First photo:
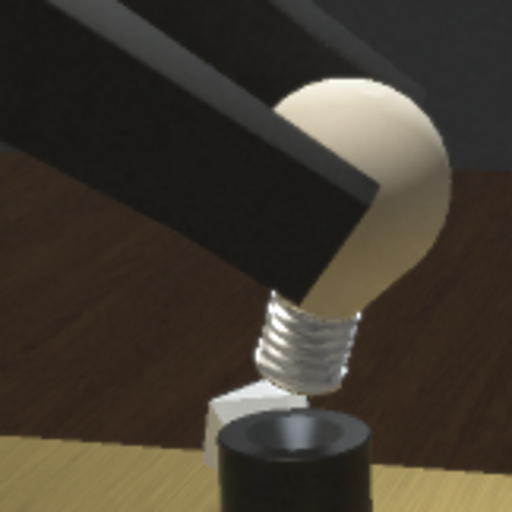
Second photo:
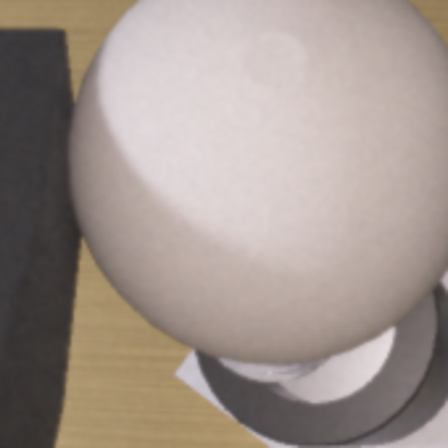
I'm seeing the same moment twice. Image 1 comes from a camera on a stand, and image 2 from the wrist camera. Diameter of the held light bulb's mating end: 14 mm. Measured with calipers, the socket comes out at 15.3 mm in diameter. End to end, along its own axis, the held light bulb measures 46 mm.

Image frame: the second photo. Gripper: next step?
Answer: Tilt the held light bulb's rear end 9° left and 16° toward the bottom of the picture, pivoting on its leading end. Move the held light bulb 2.3 mm right. Then guide it straight in.
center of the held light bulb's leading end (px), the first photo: x=298, y=372
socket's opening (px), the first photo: x=294, y=432
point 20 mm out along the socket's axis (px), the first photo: x=291, y=305
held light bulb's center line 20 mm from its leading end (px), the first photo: x=327, y=257
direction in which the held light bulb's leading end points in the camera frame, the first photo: [-0.22, 0.78, 0.59]
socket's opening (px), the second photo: x=313, y=320
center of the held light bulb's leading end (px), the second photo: x=274, y=311
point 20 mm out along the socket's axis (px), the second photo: x=280, y=304
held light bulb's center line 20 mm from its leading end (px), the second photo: x=274, y=221
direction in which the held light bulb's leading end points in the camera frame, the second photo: [0.00, 0.43, 0.90]
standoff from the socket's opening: 8.8 mm
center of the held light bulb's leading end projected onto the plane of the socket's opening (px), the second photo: x=289, y=318
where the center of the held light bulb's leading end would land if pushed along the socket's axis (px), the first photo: x=299, y=427
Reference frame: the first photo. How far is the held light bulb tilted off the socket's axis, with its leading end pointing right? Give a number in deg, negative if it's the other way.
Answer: -14
